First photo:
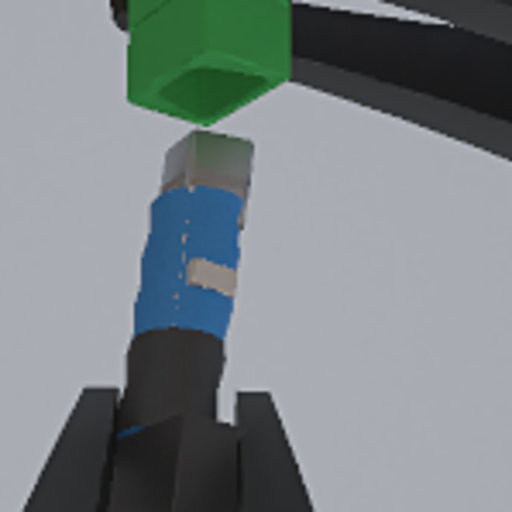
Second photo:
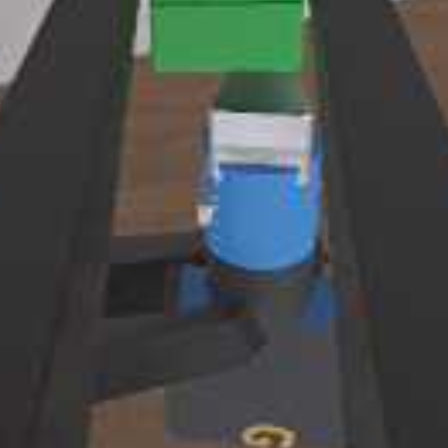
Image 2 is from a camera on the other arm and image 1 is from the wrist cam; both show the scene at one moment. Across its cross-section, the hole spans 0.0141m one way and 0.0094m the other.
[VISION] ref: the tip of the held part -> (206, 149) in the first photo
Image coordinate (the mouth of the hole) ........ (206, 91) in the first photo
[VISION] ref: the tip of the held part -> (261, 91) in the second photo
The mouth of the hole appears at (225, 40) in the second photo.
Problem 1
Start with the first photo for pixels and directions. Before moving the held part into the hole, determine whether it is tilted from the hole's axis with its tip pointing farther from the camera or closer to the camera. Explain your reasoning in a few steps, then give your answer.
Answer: If it were straight, the held part would be seen about 66° from end-on
It's seen about 63° from end-on
Its rear end leans 66 - 63 = 3° closer to the camera, so its tip points farther from the camera
So: farther

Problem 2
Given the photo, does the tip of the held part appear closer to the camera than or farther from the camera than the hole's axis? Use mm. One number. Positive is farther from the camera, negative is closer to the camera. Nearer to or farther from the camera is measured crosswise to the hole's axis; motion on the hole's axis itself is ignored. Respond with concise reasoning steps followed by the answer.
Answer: The first photo: tip at (206, 149), hole at (206, 91)
The second photo: tip at (261, 91), hole at (225, 40)
Let g be the gap along the axis, d the offset away from the first photo's camera, and s the offset to the right in the first photo
s ≈ 0.1 mm
In the first photo it looks 7.1 mm out along the axis: 0.9 g + 0.44 d = 7.1
In the second photo it looks 4.4 mm across the axis (right is positive): 0.84 d - 0.55 s = 4.4
Solving: g = 5.3 mm, d = 5.3 mm
So: 5.3

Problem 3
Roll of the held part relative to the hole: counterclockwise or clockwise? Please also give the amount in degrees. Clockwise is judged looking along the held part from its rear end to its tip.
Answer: 7° counterclockwise
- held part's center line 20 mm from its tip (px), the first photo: (184, 297)
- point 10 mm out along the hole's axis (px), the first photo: (205, 167)
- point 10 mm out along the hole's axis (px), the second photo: (225, 107)
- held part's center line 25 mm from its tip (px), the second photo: (260, 229)
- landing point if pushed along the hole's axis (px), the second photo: (262, 55)
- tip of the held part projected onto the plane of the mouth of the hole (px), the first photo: (206, 110)

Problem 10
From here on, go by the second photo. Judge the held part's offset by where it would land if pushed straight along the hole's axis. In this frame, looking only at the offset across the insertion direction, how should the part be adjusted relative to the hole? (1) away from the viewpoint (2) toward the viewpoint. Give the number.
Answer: 1

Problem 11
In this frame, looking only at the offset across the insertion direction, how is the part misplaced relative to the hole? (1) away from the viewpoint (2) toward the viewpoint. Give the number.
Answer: 2
